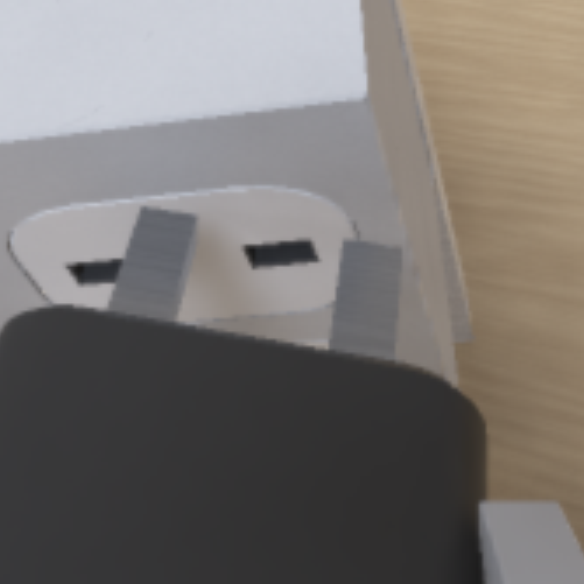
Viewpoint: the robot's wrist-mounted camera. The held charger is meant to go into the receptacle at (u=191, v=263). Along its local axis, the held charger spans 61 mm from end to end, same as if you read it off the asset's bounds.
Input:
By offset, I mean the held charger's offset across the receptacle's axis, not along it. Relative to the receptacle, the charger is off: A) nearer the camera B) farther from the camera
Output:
A

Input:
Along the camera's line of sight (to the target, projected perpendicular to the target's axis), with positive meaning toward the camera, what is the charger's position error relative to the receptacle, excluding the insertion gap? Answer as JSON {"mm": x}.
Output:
{"mm": 16.9}

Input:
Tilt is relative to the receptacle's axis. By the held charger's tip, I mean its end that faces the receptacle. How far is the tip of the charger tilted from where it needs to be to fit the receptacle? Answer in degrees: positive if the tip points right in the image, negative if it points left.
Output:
+10.6°

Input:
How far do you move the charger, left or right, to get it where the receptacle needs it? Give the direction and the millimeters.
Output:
8.9 mm left

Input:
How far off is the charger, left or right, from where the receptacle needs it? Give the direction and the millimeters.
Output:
8.9 mm right

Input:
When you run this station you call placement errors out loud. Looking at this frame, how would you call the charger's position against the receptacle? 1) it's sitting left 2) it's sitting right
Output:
2

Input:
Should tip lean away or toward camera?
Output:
toward

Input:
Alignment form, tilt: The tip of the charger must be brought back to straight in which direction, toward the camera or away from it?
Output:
The tip must be brought back 14.5° toward the camera.

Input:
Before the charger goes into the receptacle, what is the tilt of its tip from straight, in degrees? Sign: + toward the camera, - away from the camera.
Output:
-14.5°

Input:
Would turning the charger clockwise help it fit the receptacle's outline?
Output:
No.

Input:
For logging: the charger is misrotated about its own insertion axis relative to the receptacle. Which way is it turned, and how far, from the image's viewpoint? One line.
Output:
clockwise 12.1 degrees

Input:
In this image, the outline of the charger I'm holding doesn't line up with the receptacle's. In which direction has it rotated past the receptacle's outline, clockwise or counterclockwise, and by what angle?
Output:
Clockwise, 12.1°.
